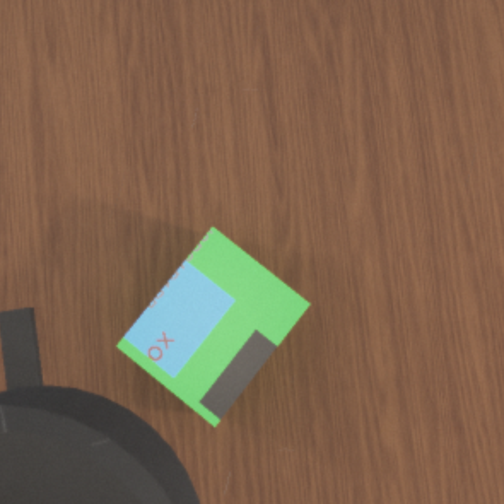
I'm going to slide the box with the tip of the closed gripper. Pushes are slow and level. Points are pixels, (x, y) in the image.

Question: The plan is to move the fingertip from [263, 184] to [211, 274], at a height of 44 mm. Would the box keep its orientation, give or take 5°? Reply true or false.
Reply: false
